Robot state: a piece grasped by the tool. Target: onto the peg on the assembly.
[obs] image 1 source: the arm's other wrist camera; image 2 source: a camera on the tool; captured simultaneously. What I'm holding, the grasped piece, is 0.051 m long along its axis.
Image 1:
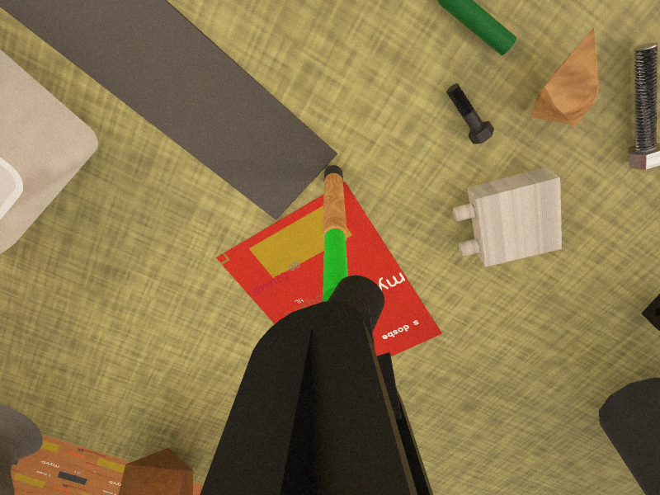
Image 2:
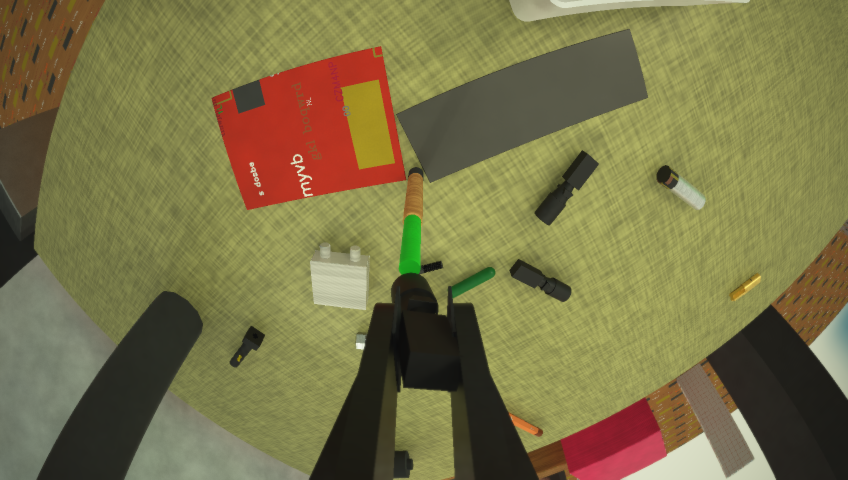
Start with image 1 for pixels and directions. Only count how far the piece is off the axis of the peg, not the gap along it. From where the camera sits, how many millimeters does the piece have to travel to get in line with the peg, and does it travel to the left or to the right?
6.5 mm, to the left
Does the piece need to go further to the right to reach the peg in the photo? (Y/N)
N
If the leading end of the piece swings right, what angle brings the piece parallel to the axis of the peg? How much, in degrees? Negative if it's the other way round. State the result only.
-21
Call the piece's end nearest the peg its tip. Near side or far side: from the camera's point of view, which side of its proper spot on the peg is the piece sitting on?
Near side
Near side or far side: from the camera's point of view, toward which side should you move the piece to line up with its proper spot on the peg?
Far side
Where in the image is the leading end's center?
(360, 296)
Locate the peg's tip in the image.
(336, 297)
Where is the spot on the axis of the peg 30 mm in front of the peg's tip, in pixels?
(338, 382)
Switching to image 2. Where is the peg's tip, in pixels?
(409, 268)
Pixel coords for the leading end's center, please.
(410, 291)
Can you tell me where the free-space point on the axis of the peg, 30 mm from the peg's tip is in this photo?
(405, 332)
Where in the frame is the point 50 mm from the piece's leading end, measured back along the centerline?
(433, 369)
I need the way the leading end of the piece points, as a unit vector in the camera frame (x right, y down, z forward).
[-0.13, -0.17, 0.98]
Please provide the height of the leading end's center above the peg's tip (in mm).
3.4 mm
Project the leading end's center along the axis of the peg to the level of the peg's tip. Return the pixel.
(410, 285)
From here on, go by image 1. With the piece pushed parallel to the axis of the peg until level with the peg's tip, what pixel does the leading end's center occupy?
(359, 288)
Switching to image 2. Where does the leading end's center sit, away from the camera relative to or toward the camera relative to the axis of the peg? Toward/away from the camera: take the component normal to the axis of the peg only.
Away
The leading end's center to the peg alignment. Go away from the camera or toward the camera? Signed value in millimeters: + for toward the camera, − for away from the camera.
6.9
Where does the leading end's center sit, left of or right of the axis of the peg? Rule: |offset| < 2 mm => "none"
none
